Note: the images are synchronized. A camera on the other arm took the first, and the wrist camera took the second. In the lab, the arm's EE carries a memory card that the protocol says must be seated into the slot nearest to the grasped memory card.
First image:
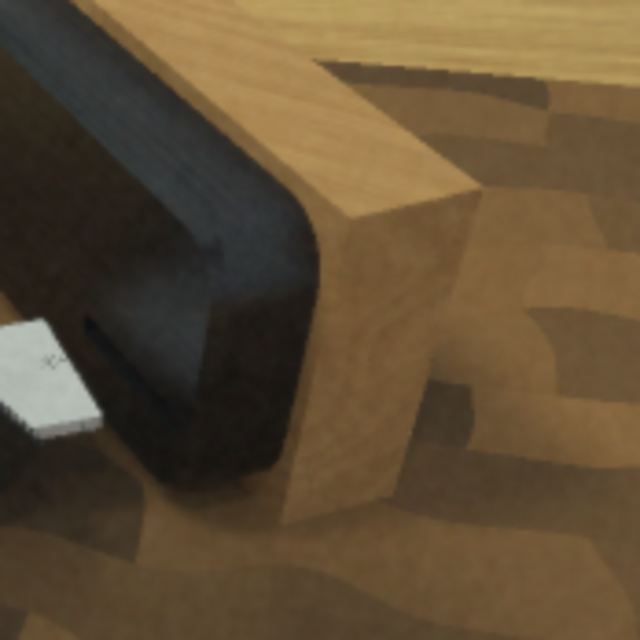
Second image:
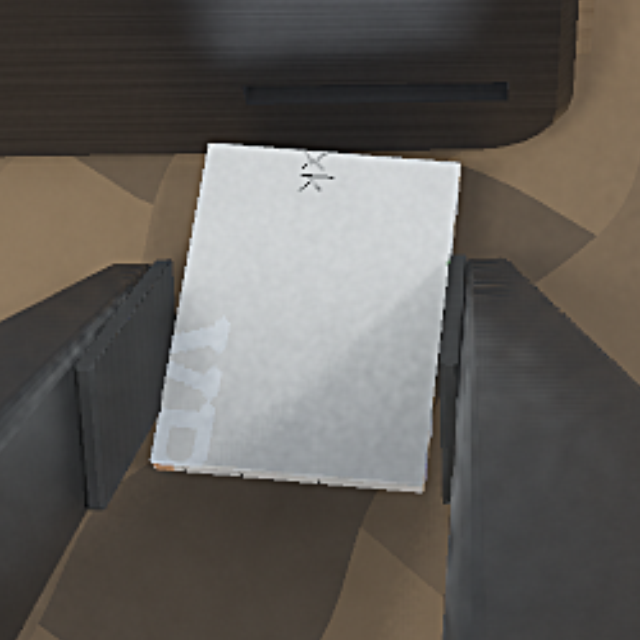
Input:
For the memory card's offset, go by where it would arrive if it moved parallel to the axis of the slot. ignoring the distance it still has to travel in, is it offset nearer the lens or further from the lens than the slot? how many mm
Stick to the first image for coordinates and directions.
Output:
further from the lens, 3.8 mm

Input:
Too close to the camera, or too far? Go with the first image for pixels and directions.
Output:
Too far.

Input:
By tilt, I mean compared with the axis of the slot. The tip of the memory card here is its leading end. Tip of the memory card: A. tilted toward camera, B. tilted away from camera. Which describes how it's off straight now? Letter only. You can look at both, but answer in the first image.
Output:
A

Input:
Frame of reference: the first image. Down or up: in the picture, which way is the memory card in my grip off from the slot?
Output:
up

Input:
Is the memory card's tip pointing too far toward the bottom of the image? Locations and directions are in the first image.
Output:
Yes

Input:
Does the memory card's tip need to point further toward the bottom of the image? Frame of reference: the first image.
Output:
No

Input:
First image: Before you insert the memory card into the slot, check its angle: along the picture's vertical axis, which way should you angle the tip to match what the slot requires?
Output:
Up
